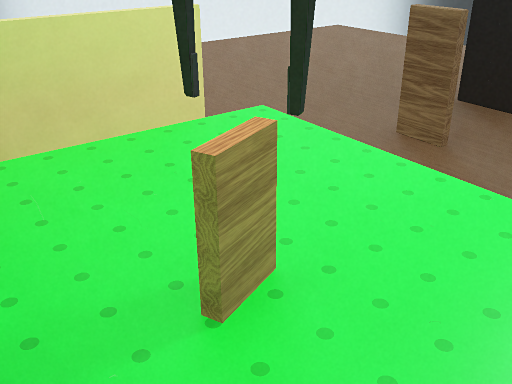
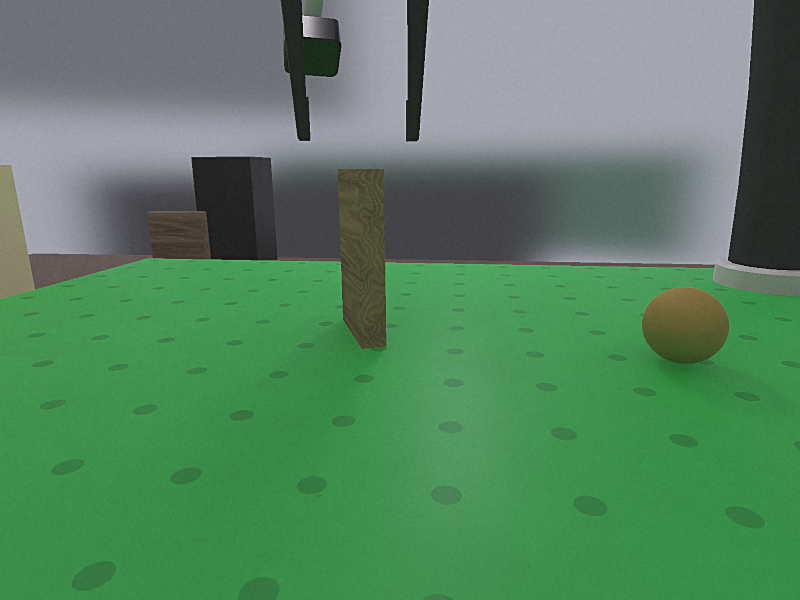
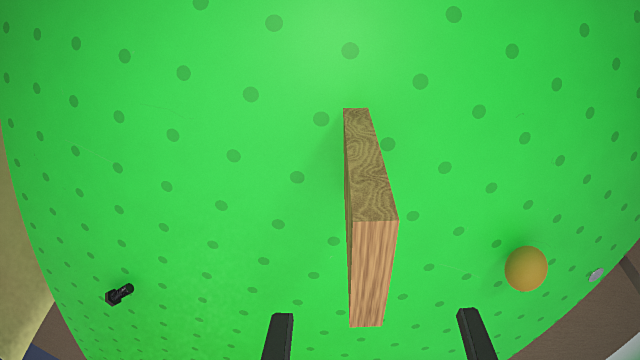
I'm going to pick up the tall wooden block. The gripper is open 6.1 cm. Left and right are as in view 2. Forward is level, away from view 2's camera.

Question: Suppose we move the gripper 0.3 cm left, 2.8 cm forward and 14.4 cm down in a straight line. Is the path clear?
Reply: No
